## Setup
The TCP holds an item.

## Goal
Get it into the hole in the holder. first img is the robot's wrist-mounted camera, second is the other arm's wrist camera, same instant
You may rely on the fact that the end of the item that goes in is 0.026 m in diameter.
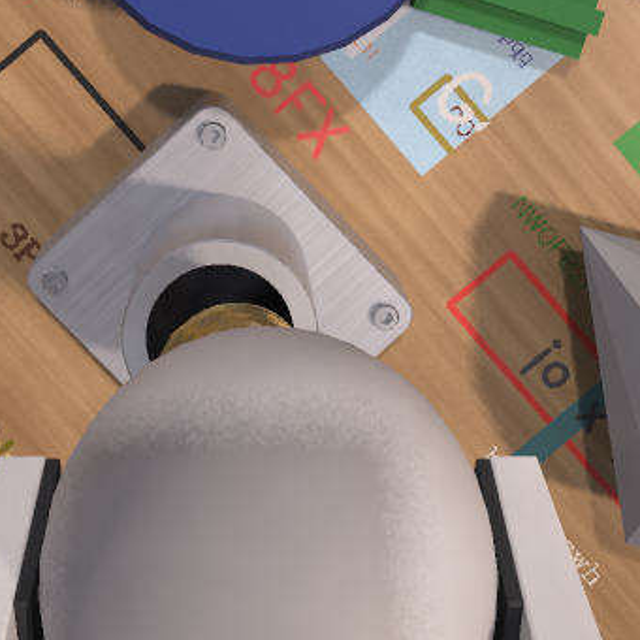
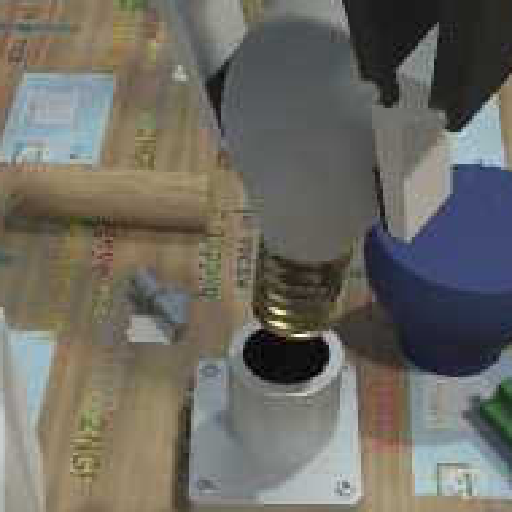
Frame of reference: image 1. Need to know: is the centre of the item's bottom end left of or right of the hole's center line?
right

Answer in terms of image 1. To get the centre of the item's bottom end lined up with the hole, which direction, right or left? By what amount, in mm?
2.5 mm left

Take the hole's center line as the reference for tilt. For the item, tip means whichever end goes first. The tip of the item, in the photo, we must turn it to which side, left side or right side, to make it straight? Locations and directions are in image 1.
right

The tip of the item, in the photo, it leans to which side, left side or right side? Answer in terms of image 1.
left

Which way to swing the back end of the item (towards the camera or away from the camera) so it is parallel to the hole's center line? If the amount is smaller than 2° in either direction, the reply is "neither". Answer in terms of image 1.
away

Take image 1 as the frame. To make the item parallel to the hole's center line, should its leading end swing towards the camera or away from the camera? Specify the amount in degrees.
4° towards
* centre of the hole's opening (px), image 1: [220, 337]
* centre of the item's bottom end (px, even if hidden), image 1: [234, 377]
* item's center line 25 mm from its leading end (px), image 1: [246, 442]
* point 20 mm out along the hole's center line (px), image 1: [218, 387]
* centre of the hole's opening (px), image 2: [285, 353]
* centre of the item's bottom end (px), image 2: [294, 310]
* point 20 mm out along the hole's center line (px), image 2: [288, 298]
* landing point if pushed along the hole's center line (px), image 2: [292, 356]
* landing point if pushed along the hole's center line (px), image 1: [233, 336]
